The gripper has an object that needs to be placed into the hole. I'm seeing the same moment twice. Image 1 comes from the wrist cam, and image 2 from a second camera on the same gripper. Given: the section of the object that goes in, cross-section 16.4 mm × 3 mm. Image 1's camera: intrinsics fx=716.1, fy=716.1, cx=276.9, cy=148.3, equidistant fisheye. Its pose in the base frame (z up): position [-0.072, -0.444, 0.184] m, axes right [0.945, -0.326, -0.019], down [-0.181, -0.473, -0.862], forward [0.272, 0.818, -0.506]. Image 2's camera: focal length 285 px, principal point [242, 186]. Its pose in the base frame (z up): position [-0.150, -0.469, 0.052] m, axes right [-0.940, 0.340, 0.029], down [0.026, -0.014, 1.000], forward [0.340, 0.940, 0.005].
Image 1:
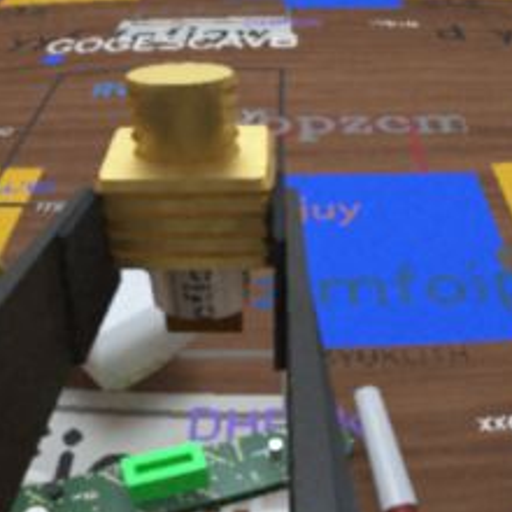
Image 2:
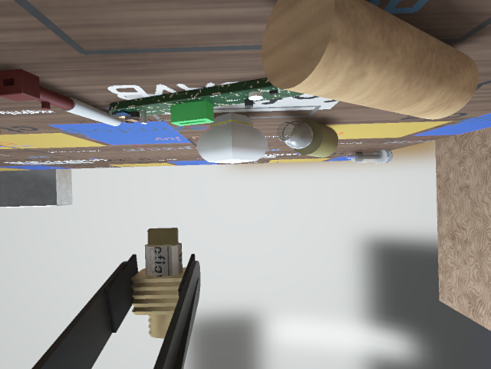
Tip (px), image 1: [205, 328]
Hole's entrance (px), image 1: [163, 463]
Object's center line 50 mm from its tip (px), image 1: [183, 123]
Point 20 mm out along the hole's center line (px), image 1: [153, 420]
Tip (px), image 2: [162, 228]
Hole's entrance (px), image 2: [192, 122]
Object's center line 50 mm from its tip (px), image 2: [165, 317]
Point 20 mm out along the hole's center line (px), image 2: [193, 157]
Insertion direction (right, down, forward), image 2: [-0.03, -1.00, 0.00]
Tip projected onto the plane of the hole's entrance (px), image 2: [159, 121]
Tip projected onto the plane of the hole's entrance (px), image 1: [224, 480]

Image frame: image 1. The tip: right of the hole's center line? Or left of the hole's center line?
Right

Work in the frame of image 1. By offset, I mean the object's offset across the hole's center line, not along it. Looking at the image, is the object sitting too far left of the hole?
No

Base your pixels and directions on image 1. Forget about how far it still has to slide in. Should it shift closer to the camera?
No

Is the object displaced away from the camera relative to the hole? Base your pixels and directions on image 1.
No

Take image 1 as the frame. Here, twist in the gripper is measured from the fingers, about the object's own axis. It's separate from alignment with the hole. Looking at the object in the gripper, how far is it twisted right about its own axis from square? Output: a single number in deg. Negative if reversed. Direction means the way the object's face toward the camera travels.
0

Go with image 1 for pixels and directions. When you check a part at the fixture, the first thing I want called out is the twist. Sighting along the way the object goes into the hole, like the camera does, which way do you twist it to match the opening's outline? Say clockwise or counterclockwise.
counterclockwise

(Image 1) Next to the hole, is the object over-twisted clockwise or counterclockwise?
clockwise

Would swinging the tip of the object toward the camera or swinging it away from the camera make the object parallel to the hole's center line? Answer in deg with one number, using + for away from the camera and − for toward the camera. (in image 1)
0

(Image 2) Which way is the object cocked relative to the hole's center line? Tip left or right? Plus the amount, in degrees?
0 deg

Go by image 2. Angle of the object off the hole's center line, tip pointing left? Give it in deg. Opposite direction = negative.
0

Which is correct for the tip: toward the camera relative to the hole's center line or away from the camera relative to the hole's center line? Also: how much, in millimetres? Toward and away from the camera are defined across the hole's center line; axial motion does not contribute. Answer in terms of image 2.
Toward, 1.0 mm
